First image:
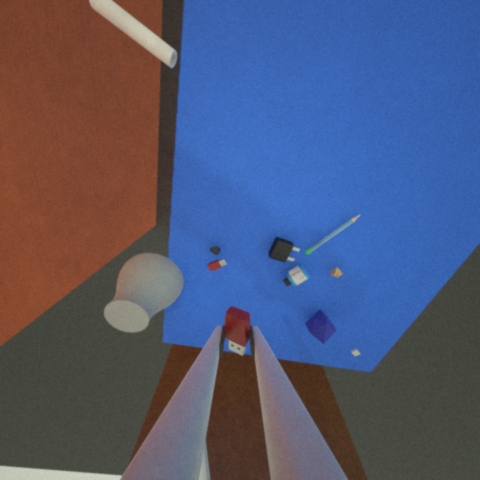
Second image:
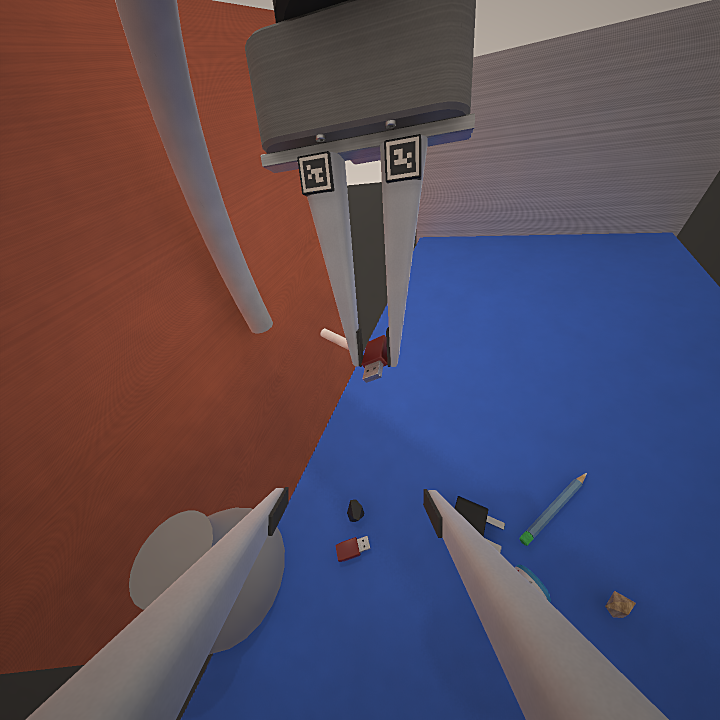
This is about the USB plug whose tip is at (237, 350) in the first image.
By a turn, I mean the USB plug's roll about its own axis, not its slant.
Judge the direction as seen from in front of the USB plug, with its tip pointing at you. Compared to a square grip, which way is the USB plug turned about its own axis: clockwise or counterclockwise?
counterclockwise
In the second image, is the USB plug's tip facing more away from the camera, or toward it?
toward
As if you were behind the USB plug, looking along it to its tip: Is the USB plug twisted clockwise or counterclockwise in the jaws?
clockwise
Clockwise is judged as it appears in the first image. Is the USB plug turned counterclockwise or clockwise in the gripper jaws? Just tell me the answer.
clockwise
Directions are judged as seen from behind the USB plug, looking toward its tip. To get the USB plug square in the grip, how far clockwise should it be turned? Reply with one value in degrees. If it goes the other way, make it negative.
-27
